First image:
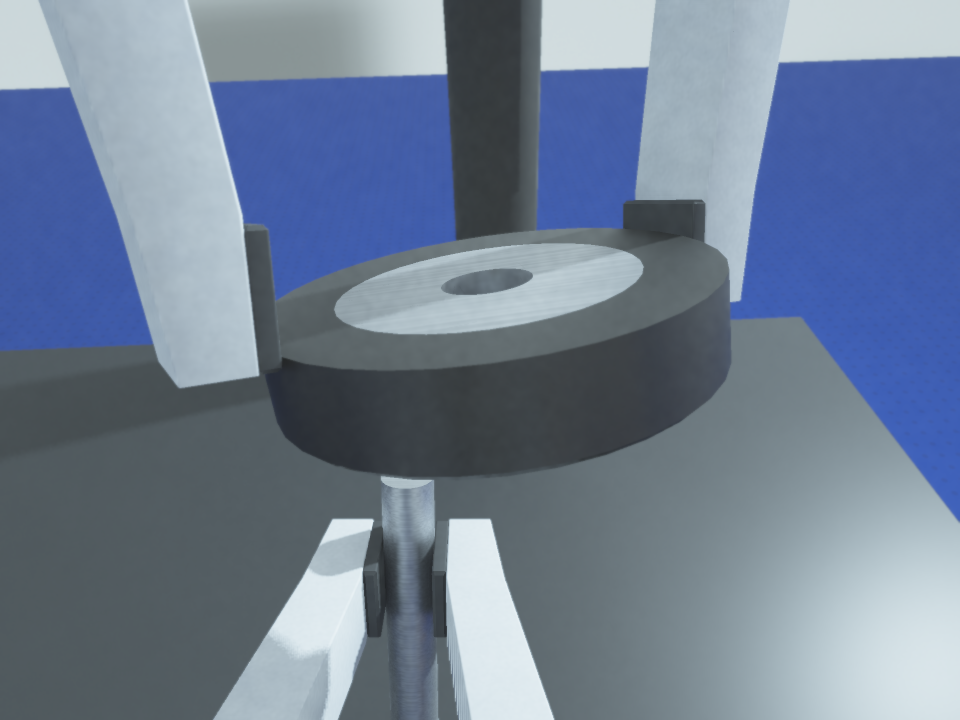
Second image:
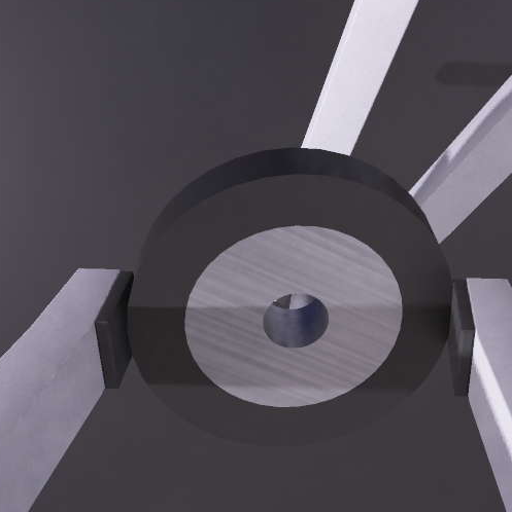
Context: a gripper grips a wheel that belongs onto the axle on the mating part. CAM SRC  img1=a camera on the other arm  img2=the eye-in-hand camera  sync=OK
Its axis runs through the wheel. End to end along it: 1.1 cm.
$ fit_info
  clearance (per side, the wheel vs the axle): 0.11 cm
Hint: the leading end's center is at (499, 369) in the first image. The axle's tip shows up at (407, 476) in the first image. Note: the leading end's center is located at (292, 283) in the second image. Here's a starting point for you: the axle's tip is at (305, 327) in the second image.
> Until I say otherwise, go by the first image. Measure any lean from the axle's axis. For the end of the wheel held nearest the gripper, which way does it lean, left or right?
left

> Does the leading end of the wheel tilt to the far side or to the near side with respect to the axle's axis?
far side

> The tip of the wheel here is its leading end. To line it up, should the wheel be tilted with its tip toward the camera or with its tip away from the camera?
Tilt it 3.4° with its tip toward the camera.

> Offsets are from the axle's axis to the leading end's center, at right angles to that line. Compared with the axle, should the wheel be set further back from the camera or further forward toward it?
Further back

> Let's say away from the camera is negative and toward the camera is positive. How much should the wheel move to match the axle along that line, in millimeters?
-25 mm

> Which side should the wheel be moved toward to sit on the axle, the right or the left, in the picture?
left

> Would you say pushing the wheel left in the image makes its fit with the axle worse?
No
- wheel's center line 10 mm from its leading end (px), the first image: (488, 292)
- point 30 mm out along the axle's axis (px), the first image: (402, 301)
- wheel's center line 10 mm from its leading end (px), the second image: (295, 316)
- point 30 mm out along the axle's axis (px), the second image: (292, 419)
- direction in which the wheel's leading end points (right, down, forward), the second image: [-0.16, -0.38, 0.91]
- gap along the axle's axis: 27 mm
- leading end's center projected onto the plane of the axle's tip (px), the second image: (304, 216)
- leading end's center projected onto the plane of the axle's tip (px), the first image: (497, 556)

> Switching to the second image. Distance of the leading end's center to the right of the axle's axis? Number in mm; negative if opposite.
-4

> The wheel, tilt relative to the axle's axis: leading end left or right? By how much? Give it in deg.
left, 8.9°

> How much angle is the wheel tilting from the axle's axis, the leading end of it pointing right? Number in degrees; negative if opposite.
-8.9
